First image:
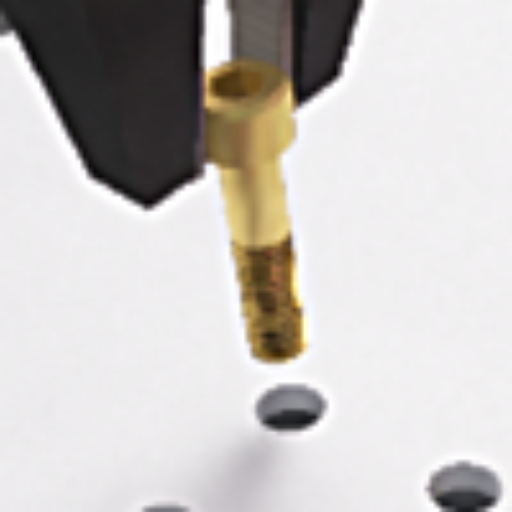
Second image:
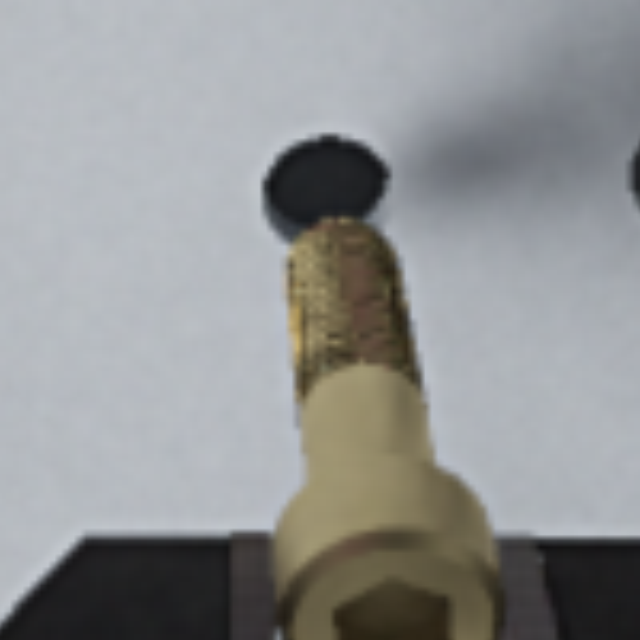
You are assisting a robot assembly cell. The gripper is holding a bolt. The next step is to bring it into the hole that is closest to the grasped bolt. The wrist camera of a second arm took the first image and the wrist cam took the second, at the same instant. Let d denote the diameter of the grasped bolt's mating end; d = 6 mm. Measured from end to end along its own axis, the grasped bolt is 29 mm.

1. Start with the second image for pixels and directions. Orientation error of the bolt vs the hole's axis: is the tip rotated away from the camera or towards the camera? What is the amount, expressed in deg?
5 degrees towards
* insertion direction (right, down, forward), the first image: [0.07, 0.75, 0.66]
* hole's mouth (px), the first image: [290, 407]
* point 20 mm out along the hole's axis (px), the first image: [280, 244]
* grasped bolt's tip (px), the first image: [279, 346]
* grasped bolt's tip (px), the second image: [341, 267]
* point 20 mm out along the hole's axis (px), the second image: [350, 368]
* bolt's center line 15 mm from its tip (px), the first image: [257, 216]
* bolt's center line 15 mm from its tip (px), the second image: [365, 433]
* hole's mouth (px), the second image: [328, 196]
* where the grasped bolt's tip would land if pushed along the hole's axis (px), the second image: [333, 208]
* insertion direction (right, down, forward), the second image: [-0.02, -0.59, 0.81]
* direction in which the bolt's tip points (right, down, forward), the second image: [-0.04, -0.66, 0.75]
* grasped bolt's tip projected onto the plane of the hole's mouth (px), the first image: [283, 406]
